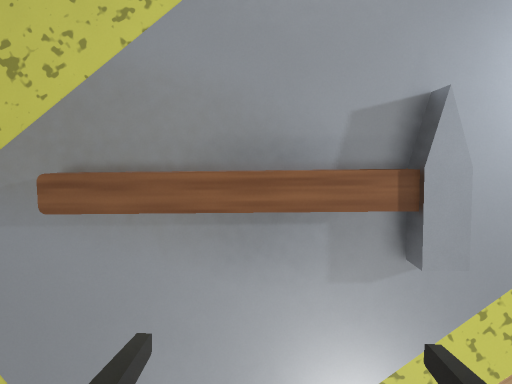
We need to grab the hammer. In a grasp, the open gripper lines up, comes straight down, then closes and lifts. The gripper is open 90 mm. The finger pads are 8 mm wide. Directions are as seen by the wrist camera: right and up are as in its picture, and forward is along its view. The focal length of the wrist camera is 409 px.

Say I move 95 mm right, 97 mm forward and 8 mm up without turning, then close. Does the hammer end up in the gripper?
No.
